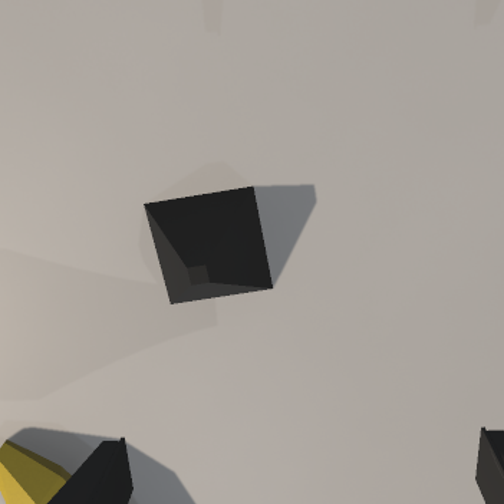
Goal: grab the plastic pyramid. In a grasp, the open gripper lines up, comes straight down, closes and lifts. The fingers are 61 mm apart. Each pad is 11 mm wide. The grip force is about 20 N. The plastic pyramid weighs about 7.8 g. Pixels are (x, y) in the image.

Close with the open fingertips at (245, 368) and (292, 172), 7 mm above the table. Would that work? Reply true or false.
false
